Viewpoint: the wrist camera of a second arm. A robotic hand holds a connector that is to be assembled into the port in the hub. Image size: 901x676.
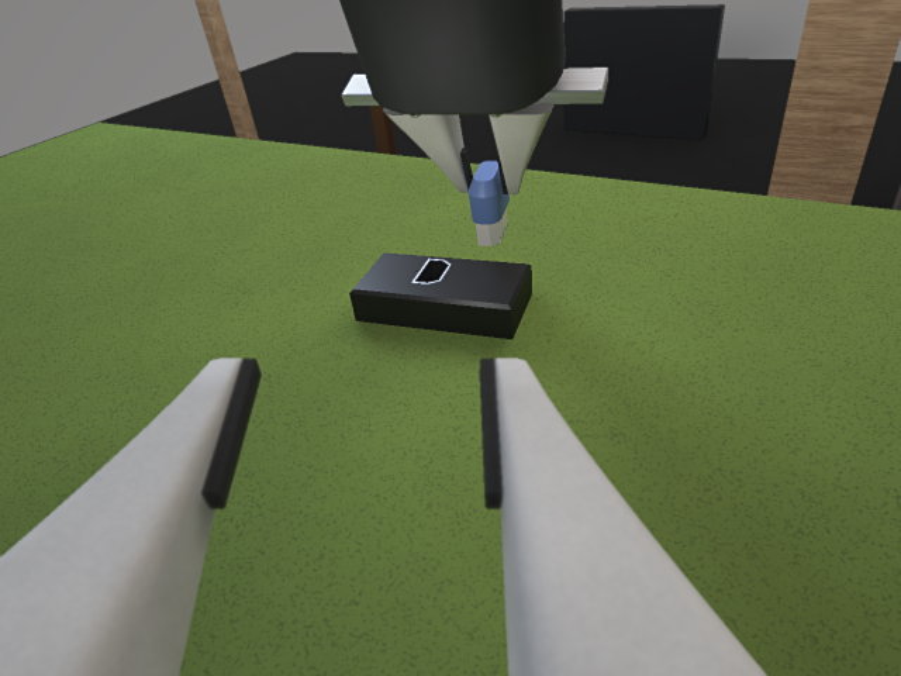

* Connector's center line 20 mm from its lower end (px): (490, 201)
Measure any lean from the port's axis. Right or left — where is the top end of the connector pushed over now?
It is pushed over to the left.
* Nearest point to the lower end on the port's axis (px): (432, 263)
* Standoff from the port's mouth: 4 mm
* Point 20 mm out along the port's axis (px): (428, 234)
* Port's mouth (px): (433, 271)
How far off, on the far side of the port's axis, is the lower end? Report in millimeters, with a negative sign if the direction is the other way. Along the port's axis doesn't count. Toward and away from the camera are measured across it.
24
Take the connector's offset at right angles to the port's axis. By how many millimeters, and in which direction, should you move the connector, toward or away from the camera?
24 mm toward the camera
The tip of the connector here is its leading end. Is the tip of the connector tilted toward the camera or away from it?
away
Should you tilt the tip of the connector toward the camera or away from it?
toward
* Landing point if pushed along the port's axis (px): (494, 241)
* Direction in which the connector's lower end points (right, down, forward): [0.15, 0.71, 0.69]
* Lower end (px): (494, 234)
